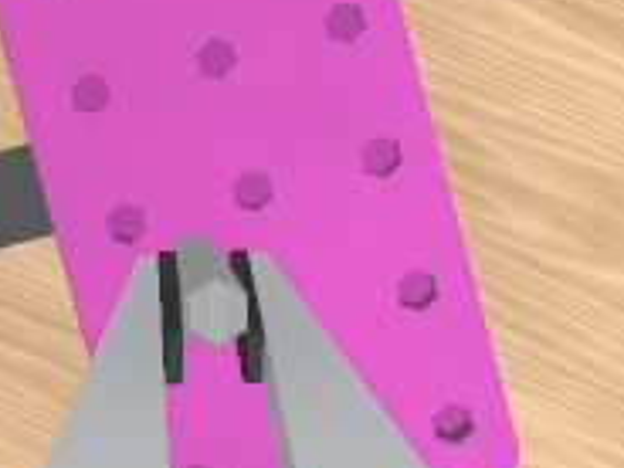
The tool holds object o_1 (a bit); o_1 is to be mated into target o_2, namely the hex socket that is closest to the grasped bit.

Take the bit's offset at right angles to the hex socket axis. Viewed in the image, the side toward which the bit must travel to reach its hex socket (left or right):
Right
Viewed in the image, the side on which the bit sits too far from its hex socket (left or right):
Left
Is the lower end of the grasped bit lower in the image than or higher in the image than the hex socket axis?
Lower
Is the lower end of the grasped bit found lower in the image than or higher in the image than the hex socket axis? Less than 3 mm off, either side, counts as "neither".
Lower
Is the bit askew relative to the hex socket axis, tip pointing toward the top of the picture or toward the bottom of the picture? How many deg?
Down, 2 deg
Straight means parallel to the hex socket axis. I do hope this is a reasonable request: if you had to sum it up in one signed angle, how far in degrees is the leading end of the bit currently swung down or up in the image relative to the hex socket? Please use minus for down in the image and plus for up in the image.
-2°
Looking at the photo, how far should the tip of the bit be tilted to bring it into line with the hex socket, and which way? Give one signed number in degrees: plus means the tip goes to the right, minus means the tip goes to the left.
6°
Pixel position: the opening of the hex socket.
(250, 190)
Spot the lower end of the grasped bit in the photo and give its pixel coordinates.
(192, 255)
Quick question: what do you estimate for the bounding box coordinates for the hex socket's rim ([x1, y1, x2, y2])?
[231, 171, 270, 209]
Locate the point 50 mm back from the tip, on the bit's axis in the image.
(208, 294)
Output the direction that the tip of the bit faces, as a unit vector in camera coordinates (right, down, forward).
[0.02, -0.03, 1.00]
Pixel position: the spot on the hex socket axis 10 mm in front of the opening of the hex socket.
(249, 194)
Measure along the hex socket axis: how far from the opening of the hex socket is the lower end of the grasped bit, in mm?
Hard to tell when looking along the axis: about 64 to 96 mm. A side view would settle it.
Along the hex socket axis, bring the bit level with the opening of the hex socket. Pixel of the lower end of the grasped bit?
(215, 208)
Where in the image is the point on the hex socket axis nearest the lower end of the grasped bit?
(240, 231)
